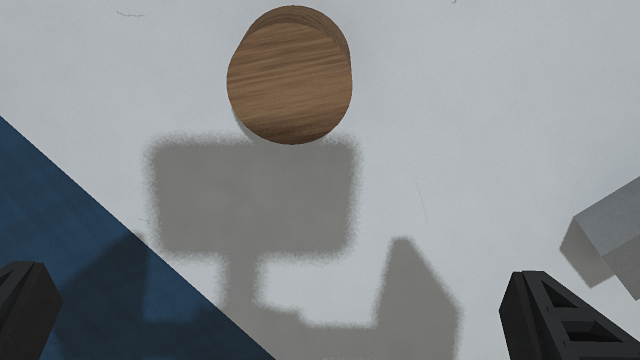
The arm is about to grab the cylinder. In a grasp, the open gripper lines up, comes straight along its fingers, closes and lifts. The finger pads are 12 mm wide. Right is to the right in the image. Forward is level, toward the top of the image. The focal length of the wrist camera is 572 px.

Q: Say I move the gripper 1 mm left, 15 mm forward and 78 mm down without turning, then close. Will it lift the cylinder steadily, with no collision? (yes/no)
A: yes

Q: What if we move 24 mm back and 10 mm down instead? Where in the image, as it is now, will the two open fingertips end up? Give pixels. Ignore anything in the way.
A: (95, 338) and (477, 346)

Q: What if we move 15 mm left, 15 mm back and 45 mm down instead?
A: (85, 223) and (399, 228)

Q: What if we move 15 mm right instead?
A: (130, 282) and (582, 291)

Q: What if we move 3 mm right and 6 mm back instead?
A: (73, 304) and (513, 313)

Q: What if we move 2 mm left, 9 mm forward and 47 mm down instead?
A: (116, 141) and (453, 146)

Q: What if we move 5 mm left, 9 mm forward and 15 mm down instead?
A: (52, 201) and (466, 208)

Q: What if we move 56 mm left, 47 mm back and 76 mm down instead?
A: (20, 251) and (266, 255)
